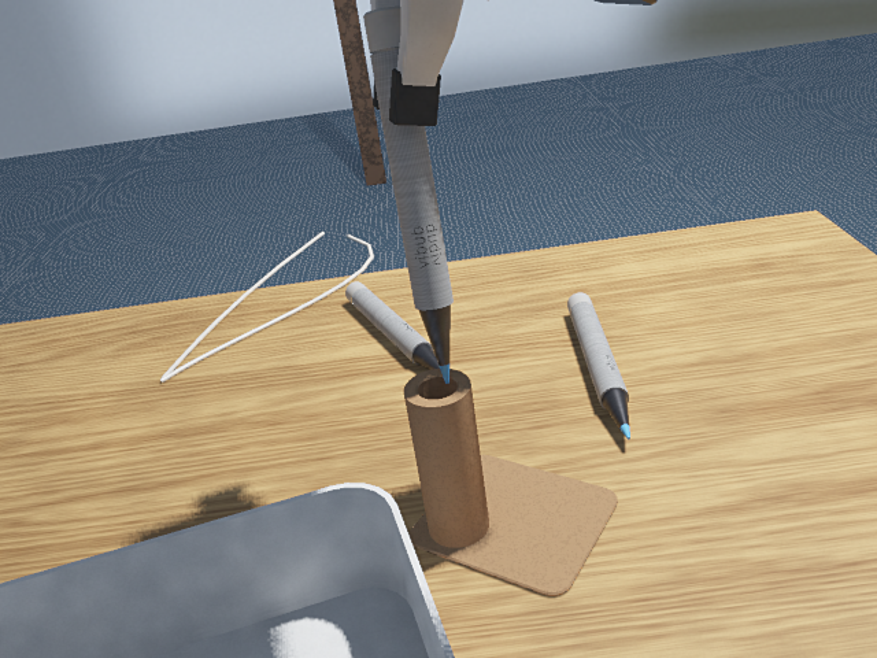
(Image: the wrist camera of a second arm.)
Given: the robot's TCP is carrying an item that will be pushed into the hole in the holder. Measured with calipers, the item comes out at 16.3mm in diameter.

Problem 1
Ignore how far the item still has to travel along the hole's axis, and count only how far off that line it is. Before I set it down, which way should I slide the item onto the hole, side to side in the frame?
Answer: Left

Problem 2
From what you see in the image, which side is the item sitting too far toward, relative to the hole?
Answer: The right

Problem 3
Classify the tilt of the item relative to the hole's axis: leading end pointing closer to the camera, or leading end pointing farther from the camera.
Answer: Closer

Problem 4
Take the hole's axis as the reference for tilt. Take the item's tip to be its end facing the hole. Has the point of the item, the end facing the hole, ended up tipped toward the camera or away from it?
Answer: Toward the camera

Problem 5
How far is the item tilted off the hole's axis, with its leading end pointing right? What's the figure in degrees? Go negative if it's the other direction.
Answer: +1

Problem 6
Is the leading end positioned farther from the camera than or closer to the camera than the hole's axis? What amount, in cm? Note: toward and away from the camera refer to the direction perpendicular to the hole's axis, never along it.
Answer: Farther, 0.13 cm

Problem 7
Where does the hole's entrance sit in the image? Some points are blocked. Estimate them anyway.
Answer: (437, 386)

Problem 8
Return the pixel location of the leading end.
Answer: (447, 383)

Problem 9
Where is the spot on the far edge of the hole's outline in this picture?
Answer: (435, 376)

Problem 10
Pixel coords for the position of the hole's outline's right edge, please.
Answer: (457, 383)

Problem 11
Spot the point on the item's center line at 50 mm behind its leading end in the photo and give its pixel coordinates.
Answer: (428, 268)

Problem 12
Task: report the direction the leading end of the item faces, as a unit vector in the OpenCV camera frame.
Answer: [0.16, 0.95, 0.26]

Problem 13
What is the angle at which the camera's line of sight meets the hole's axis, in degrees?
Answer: 57°

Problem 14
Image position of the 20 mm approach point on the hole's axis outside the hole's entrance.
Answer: (430, 346)

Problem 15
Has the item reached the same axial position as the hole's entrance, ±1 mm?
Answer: Yes

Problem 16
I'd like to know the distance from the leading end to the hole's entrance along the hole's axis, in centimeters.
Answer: 0.03 cm

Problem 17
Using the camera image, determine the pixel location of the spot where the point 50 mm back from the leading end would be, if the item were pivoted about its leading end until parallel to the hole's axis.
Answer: (431, 277)

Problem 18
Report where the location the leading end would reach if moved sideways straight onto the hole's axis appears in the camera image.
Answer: (437, 386)

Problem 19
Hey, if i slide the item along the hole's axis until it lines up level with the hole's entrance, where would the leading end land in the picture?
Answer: (447, 383)

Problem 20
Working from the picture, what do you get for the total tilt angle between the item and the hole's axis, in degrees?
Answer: 13°
